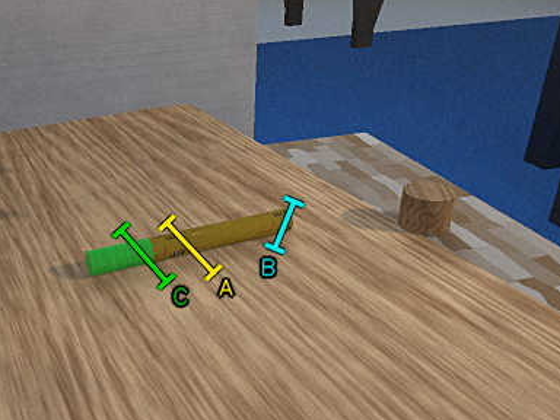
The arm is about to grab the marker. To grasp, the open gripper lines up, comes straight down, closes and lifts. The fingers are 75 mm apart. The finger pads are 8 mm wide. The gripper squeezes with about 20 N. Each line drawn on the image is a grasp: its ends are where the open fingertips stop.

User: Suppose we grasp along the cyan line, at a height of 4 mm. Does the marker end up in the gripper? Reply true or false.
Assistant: false
